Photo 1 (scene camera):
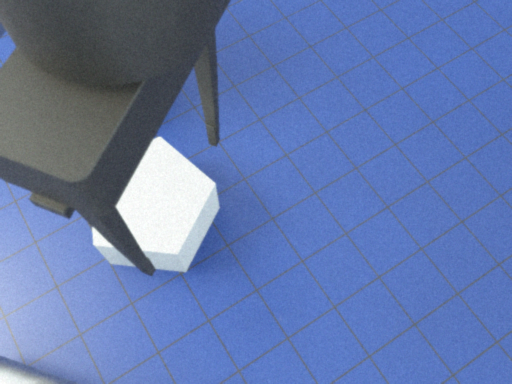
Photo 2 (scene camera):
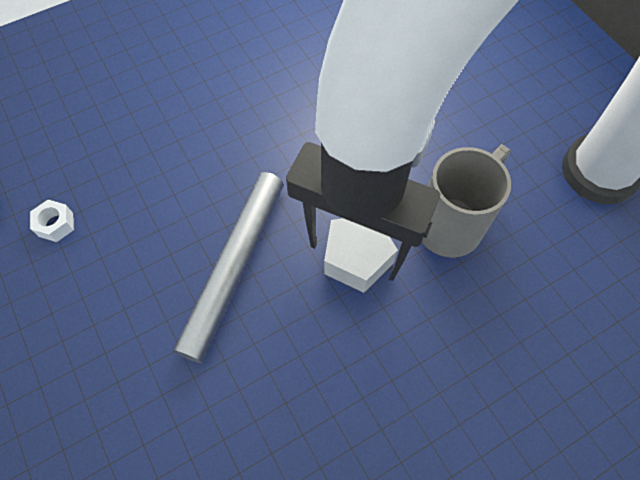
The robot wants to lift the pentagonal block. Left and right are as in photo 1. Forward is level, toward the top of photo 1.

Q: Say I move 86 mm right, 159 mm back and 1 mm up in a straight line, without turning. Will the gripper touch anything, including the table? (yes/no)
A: no
